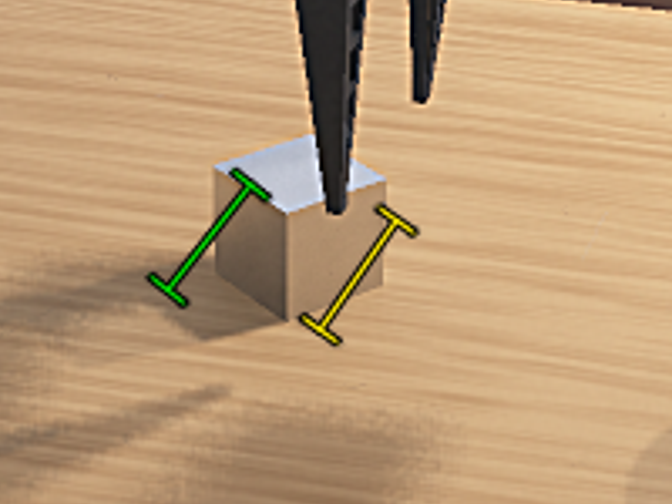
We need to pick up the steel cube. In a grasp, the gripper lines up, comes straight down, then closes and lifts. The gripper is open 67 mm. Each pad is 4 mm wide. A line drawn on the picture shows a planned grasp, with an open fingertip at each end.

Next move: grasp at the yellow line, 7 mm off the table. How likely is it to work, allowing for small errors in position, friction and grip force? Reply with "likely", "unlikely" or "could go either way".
unlikely
